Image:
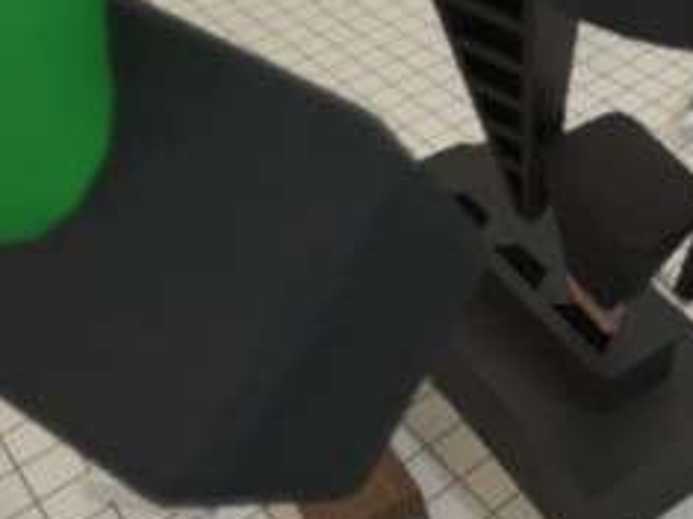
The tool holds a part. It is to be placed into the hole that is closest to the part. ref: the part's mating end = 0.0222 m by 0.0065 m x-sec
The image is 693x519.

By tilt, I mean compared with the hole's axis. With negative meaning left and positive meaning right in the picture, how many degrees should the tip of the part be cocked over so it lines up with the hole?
6°
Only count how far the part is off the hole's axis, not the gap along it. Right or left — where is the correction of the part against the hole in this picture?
Left
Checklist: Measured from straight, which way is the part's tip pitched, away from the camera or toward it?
The tip is pitched 7° away from the camera.
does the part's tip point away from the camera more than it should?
yes
